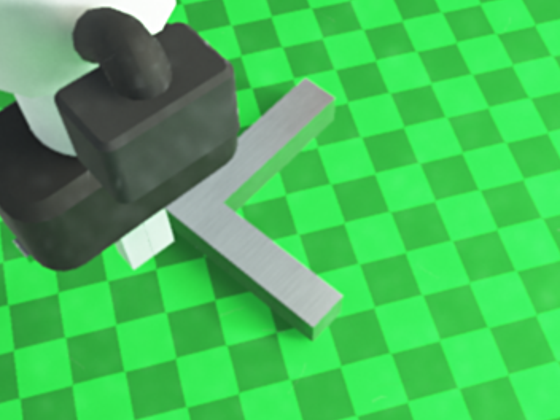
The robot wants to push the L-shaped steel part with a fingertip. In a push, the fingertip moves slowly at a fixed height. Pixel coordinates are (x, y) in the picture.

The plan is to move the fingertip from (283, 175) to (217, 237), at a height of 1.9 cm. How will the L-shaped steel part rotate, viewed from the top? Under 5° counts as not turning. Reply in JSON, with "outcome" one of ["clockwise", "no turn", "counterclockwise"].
{"outcome": "no turn"}
